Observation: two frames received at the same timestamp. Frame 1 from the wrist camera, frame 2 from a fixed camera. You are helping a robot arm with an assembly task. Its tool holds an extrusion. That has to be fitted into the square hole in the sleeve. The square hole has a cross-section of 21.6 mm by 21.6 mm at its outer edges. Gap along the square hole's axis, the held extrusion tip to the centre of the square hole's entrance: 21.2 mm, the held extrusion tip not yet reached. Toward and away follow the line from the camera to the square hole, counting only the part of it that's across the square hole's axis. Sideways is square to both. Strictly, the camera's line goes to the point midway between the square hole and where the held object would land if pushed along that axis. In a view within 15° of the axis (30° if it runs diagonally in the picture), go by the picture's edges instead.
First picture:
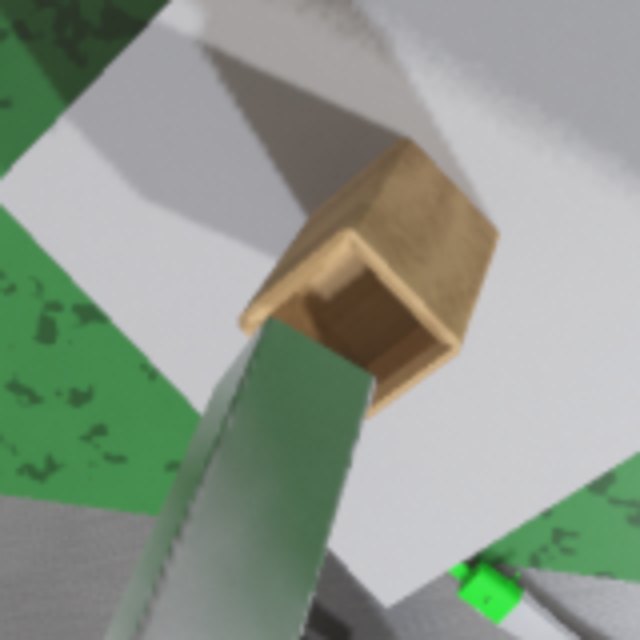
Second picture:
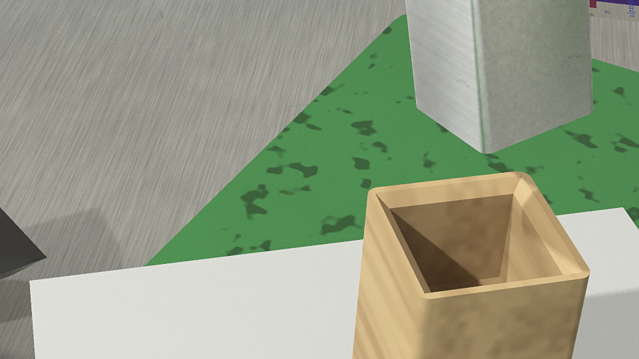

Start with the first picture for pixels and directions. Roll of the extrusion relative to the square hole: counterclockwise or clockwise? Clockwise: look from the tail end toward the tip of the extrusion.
Counterclockwise

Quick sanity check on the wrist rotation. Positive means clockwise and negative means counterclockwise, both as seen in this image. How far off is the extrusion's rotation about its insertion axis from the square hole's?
-13°

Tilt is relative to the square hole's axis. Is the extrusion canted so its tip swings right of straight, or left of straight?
Left

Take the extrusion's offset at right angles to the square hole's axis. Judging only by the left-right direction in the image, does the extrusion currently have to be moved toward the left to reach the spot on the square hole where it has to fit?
No

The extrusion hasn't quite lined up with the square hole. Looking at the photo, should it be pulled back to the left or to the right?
It should be pulled back to the right.

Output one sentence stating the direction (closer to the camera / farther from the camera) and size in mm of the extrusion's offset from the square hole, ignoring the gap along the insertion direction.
The extrusion is 1.6 mm farther from the camera.

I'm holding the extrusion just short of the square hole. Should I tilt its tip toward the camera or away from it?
Away from the camera.
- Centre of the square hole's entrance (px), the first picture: (346, 334)
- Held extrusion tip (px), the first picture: (293, 386)
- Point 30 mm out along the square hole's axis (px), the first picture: (304, 414)
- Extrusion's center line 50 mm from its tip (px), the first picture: (207, 617)
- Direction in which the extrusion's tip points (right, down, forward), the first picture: [0.34, -0.55, 0.76]
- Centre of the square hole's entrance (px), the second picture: (475, 231)
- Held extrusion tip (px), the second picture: (503, 108)
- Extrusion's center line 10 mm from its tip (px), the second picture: (499, 49)
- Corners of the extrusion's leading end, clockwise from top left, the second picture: (412, 105), (520, 64), (597, 110), (485, 155)
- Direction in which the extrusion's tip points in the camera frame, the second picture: [0.13, 0.85, 0.51]
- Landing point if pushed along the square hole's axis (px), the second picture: (486, 218)
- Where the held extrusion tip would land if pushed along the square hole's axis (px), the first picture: (323, 332)

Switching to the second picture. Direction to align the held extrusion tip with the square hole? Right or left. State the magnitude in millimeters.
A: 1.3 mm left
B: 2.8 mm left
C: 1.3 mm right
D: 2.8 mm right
A

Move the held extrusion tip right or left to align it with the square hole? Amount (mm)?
Left, 1.3 mm
